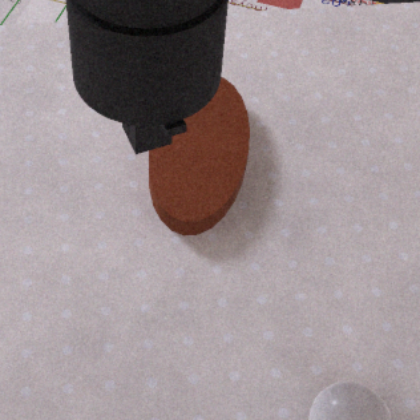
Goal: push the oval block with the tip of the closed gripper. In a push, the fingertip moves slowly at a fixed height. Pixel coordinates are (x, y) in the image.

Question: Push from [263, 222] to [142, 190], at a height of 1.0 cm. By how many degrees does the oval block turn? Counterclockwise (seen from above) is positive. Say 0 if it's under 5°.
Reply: -46

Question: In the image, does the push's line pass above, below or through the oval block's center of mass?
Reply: Below it

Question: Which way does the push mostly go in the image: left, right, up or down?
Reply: left
